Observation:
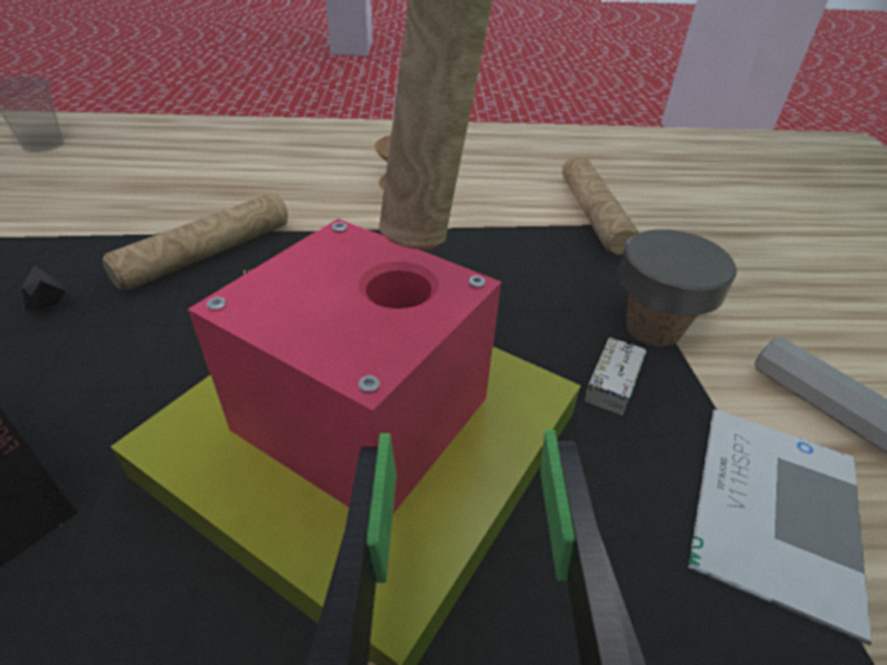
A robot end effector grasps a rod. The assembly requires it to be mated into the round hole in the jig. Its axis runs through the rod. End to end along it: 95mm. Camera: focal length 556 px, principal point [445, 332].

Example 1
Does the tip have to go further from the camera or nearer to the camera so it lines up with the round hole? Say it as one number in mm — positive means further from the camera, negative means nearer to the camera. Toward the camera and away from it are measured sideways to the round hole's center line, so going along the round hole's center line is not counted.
-3.8
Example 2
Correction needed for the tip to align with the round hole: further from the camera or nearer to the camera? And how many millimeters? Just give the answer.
Nearer, 3.8 mm
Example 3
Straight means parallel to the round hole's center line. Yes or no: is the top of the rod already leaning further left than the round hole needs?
no
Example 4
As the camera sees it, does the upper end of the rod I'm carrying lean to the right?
Yes
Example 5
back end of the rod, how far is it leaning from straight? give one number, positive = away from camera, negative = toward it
+9.5°
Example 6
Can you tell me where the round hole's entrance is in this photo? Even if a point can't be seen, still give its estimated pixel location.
[398, 283]
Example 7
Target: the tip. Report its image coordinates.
[411, 238]
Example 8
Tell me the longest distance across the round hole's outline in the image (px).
66 px
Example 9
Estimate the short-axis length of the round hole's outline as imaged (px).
39 px
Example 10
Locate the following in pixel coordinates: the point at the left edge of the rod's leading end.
[384, 234]
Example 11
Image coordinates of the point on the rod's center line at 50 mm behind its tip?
[442, 50]
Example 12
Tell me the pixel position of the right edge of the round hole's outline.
[431, 283]
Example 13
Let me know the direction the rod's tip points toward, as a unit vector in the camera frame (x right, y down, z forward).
[-0.18, 0.84, 0.51]
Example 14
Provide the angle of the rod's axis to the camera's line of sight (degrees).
68.4°
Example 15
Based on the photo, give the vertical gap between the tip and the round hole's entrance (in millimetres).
13.6 mm
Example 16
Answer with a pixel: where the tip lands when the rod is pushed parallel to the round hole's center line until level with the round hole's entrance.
[411, 276]
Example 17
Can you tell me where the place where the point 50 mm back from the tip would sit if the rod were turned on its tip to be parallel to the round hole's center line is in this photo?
[410, 52]
